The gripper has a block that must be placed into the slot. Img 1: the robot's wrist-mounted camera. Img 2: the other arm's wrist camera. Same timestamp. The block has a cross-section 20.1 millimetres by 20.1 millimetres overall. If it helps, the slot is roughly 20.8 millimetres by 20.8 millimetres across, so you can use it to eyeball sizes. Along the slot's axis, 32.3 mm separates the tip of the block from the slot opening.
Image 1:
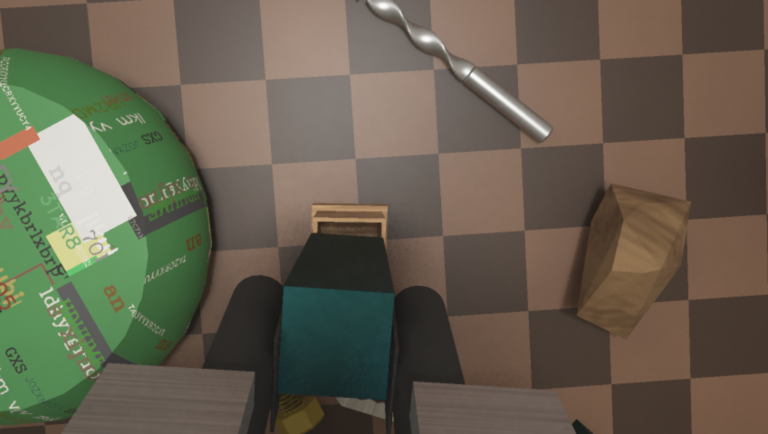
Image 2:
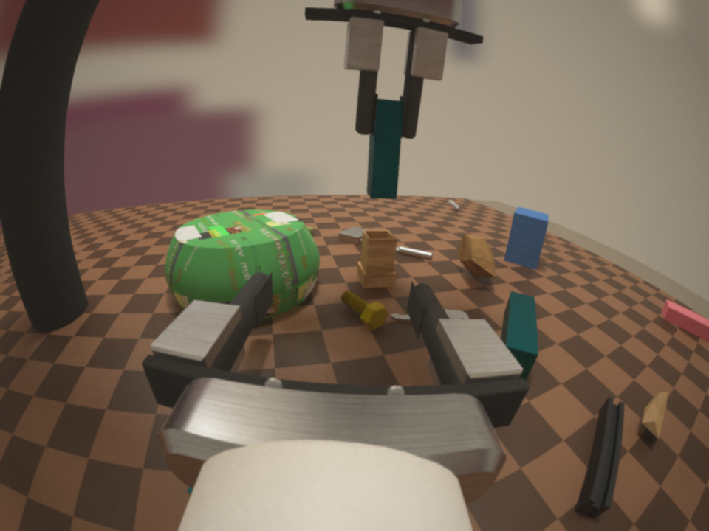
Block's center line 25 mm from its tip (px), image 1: [342, 288]
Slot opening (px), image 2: [379, 234]
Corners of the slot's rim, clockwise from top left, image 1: [317, 221], [381, 222], [380, 285], [316, 285]

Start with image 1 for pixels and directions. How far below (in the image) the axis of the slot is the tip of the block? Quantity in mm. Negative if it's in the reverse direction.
0.4

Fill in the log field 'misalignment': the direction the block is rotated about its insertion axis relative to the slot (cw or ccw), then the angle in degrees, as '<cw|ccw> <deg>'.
cw 3

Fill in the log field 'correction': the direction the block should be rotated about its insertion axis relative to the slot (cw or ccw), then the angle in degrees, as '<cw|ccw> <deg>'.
ccw 3
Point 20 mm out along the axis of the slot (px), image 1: [349, 262]
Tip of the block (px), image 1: [344, 270]

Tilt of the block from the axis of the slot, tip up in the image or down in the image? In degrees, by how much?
1 degree up

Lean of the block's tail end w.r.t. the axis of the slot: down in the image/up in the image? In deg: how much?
1 degree down
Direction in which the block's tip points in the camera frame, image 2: [-0.04, 0.91, 0.40]
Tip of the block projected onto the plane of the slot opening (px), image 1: [345, 255]

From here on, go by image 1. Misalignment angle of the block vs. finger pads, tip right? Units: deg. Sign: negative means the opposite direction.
1
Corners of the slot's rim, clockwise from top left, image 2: [364, 230], [387, 230], [395, 238], [369, 238]
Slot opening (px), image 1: [349, 253]
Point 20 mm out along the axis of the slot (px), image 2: [381, 211]
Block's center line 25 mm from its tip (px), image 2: [383, 164]

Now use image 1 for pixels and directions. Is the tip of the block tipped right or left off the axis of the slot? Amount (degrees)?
1 degree right

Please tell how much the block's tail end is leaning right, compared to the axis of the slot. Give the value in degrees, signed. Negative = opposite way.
-1
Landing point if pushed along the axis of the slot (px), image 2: [378, 234]
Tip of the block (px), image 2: [381, 196]

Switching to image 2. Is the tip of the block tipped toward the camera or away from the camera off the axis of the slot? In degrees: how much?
2 degrees away

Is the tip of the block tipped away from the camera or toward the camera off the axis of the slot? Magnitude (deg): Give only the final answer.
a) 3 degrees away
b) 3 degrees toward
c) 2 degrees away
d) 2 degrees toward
c
